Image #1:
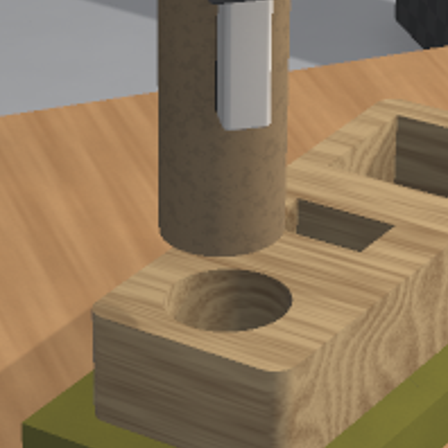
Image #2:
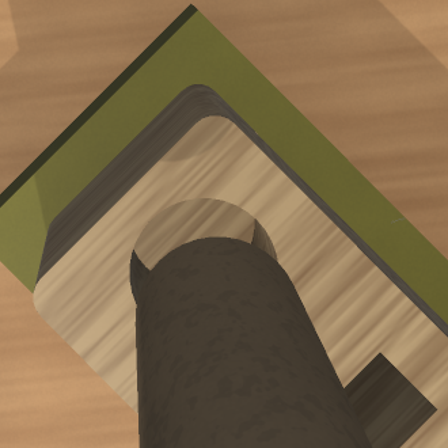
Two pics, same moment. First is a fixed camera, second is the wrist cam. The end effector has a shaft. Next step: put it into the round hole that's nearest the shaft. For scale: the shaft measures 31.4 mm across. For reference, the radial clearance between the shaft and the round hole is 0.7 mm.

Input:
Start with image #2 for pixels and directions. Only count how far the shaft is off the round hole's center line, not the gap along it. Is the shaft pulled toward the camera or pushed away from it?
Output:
pulled
